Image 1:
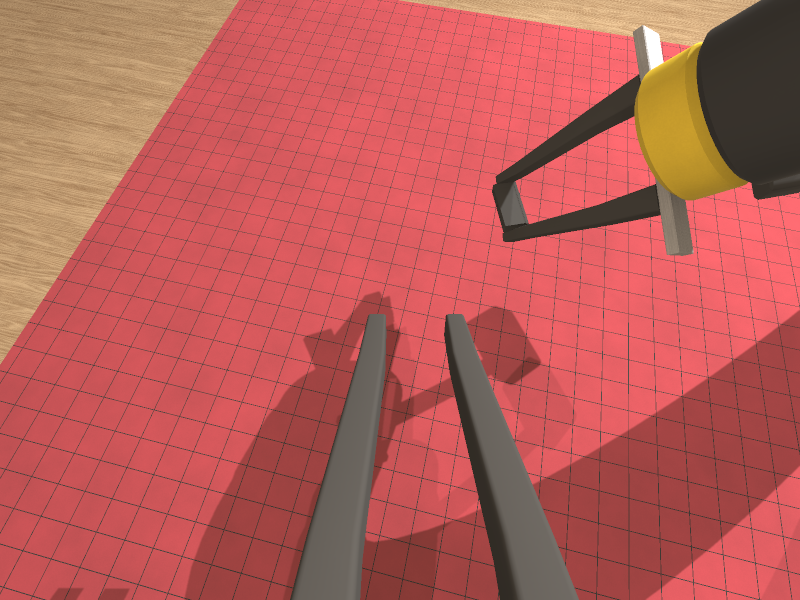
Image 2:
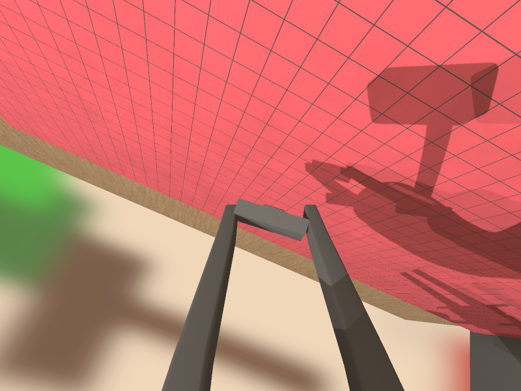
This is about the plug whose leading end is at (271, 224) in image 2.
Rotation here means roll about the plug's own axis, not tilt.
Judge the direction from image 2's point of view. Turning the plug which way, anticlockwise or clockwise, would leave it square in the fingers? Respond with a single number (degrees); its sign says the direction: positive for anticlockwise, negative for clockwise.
19

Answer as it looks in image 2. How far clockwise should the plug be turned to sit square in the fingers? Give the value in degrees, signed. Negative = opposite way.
-19
